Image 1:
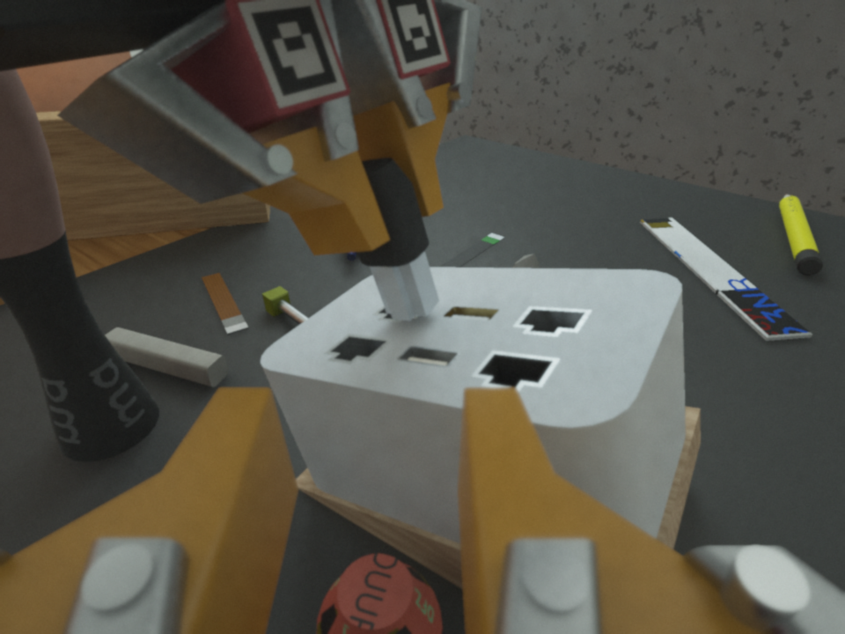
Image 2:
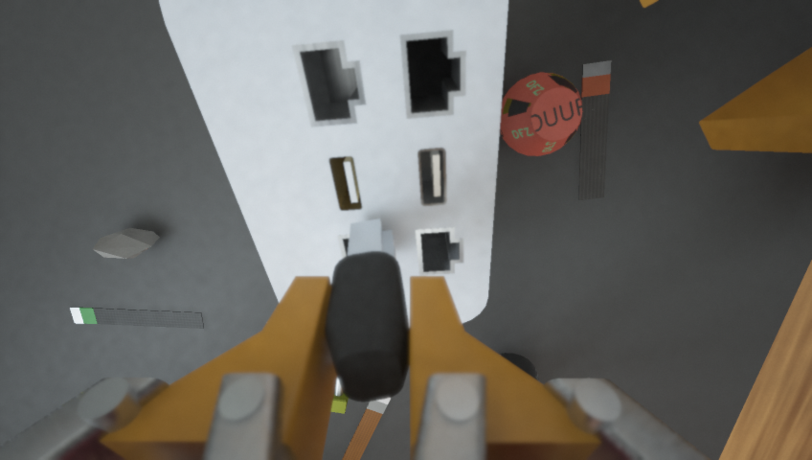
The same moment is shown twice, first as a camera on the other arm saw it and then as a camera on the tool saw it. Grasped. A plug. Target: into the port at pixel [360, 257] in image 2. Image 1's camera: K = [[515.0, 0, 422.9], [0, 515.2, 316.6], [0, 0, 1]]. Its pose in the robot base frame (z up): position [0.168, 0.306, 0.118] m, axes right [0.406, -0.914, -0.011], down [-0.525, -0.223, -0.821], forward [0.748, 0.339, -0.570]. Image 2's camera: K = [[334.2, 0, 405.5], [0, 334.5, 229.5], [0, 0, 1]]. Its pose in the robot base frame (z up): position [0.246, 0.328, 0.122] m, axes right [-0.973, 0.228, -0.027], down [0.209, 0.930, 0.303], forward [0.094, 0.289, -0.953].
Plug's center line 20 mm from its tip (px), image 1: [388, 234]
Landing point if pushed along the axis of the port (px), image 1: [415, 316]
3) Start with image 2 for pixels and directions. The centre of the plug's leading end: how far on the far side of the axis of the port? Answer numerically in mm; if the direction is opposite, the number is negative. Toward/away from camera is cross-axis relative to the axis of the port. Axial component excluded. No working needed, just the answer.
-6.8
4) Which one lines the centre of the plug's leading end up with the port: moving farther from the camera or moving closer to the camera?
Farther
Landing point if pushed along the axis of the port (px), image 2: [370, 236]
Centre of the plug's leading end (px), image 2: [370, 241]
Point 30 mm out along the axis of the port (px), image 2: [340, 364]
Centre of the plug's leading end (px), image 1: [413, 307]
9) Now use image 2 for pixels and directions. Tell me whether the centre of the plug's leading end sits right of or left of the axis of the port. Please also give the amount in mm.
1.5 mm right
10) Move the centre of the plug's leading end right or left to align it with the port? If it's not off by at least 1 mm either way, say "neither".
Left
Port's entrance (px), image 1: [403, 308]
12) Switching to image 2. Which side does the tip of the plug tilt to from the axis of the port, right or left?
Left
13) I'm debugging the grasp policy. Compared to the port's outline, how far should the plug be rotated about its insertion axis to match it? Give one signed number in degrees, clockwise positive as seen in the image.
2.4°
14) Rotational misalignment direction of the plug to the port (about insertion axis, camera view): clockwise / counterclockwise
counterclockwise
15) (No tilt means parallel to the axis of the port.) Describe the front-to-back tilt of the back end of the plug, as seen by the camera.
Leaning toward the camera
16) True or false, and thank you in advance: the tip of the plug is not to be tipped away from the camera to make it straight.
True
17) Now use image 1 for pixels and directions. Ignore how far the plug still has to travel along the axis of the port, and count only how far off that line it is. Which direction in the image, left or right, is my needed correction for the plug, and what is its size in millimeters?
Left, 2.3 mm
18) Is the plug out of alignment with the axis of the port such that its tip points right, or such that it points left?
Right
